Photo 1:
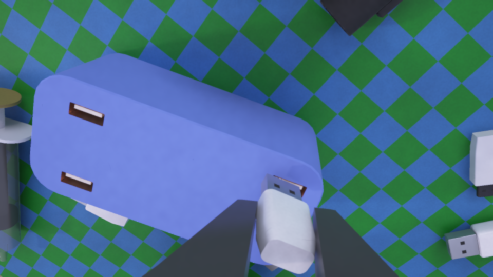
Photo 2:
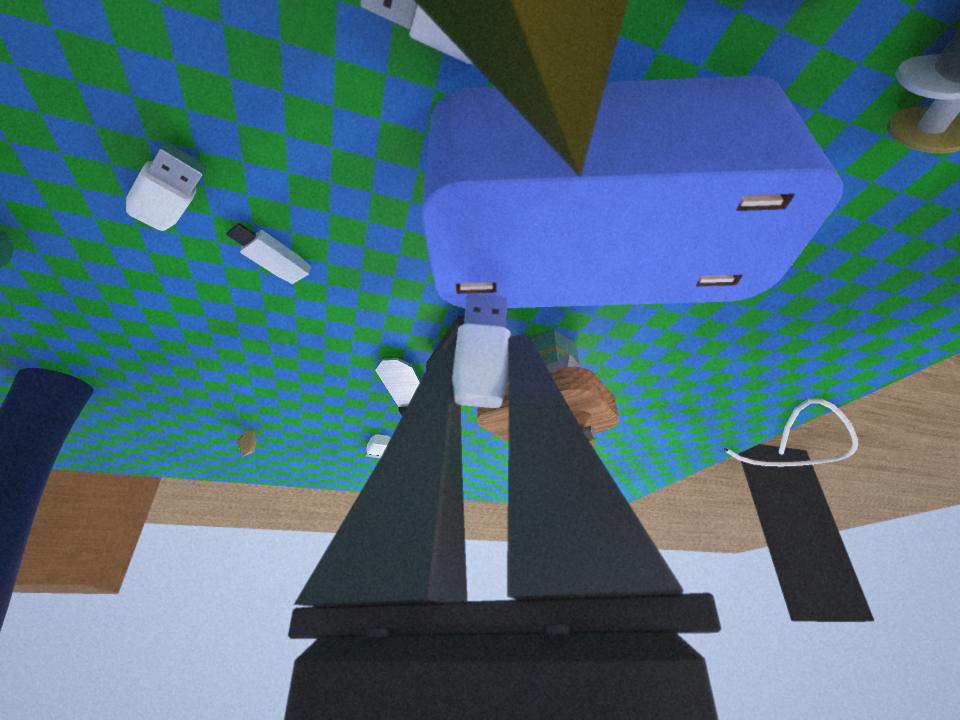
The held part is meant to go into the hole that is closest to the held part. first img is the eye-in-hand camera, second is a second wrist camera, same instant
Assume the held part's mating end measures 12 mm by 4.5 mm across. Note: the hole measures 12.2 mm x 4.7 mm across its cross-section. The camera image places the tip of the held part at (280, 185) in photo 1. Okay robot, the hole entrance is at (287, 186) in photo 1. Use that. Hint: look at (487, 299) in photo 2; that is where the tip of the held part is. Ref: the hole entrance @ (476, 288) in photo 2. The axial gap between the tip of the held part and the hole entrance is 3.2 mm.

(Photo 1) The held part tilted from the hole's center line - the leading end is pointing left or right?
Left
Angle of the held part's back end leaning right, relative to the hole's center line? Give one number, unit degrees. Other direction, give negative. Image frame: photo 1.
5
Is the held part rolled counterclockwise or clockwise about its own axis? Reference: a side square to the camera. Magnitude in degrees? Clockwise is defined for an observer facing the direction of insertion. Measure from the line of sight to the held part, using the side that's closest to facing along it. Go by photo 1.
Clockwise, 32°
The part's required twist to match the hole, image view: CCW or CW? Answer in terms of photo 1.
CCW
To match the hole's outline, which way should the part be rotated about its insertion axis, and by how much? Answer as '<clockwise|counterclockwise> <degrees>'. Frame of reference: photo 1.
counterclockwise 6
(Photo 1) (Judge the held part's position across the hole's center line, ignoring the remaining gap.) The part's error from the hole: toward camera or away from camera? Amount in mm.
Toward camera, 2.4 mm.
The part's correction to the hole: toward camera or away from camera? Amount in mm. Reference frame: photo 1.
Away from camera, 2.4 mm.
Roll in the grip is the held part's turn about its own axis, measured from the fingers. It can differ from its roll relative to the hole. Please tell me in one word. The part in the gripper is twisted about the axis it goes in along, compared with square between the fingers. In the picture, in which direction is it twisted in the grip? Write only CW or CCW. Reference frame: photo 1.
CW
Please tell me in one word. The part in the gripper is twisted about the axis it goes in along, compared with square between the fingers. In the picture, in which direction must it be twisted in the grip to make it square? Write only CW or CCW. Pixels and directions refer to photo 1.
CCW
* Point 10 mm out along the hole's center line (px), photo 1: (287, 203)
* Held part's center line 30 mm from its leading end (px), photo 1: (286, 248)
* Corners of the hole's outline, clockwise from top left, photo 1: (273, 174), (307, 187), (301, 198), (268, 186)
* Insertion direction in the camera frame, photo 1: [0.12, -0.40, 0.91]
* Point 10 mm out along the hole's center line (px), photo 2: (476, 314)
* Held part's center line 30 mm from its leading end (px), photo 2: (479, 390)
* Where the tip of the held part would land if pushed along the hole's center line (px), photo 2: (486, 291)
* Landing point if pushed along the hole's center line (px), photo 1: (280, 180)
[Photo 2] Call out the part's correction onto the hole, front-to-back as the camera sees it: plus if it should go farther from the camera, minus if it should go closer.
-1.3 mm
